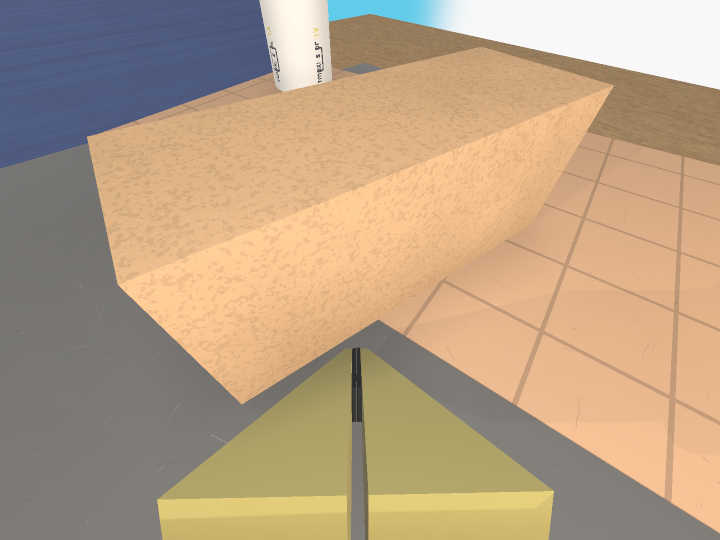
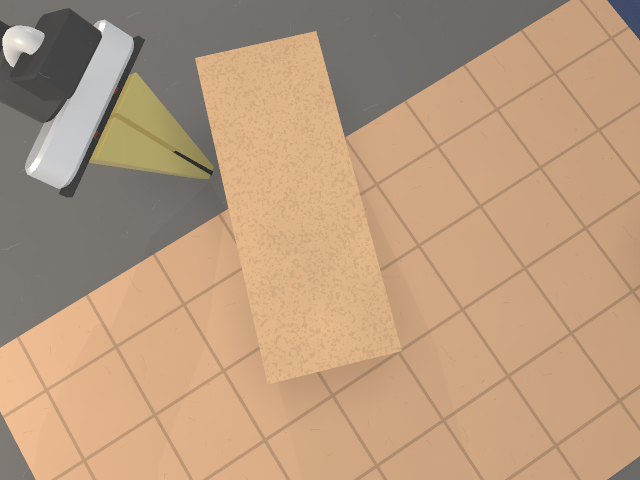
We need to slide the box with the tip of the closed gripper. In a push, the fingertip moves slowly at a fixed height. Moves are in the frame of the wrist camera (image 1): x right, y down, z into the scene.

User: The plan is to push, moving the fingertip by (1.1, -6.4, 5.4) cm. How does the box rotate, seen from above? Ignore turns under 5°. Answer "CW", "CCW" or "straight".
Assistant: CW

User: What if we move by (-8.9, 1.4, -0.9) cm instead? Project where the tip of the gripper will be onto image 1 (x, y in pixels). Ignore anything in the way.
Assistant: (155, 399)

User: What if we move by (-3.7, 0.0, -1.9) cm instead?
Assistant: (264, 375)
